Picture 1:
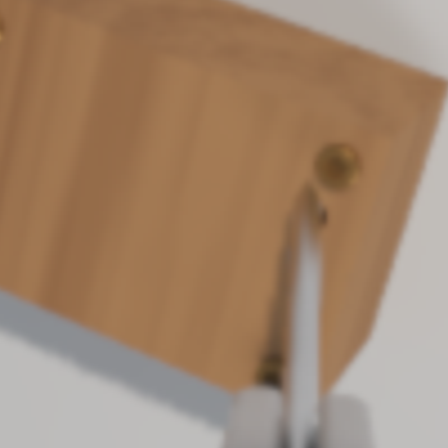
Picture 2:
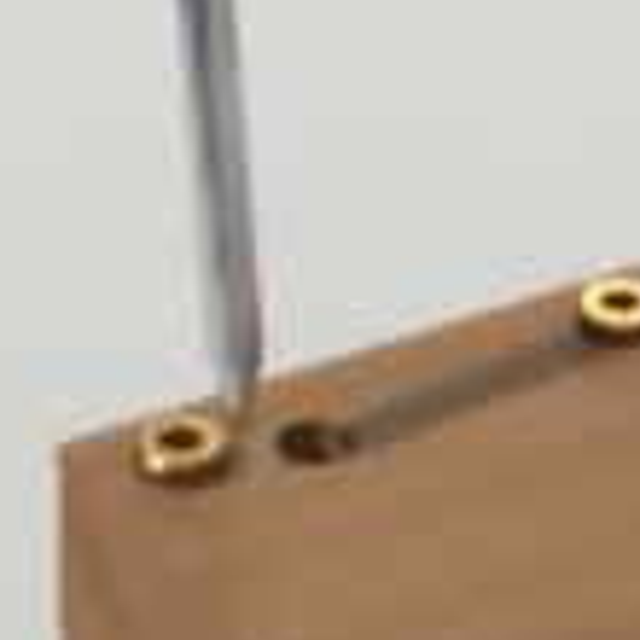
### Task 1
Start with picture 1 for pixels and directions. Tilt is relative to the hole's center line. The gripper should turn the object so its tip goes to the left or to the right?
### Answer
So the tip goes to the right.

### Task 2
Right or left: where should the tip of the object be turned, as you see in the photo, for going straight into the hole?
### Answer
right

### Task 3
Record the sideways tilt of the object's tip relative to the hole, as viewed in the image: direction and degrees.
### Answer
Left, 18°

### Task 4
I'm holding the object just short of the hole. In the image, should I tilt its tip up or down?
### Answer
Down

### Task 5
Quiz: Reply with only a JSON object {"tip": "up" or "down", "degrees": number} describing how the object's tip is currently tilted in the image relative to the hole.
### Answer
{"tip": "up", "degrees": 11}

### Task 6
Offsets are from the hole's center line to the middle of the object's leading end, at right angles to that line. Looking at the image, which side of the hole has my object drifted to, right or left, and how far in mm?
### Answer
Right, 1 mm

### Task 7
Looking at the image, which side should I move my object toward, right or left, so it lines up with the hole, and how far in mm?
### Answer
Left, 1 mm

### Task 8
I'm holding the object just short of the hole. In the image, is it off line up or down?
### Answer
up

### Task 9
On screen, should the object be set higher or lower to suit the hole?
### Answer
lower

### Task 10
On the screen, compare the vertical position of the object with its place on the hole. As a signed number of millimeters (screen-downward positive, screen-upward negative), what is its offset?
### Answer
-5 mm
